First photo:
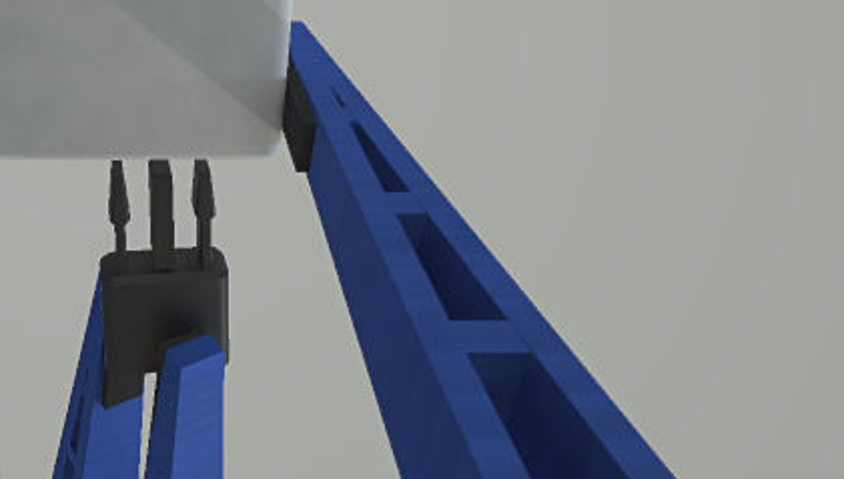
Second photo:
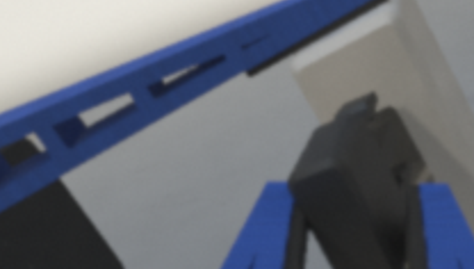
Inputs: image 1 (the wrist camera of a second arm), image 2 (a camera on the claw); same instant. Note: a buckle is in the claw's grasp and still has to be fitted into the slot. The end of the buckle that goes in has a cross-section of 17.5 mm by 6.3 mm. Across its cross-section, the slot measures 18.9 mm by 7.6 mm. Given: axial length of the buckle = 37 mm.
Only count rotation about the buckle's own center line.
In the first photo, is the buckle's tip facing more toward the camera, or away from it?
toward

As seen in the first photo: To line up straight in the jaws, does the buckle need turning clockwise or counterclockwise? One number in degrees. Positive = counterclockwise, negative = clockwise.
+27

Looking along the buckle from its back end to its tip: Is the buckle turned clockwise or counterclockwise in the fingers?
counterclockwise

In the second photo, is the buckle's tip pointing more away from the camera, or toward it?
away

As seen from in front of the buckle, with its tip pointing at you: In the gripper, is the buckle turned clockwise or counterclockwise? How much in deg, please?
27° clockwise

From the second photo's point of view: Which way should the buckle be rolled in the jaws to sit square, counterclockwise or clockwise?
clockwise
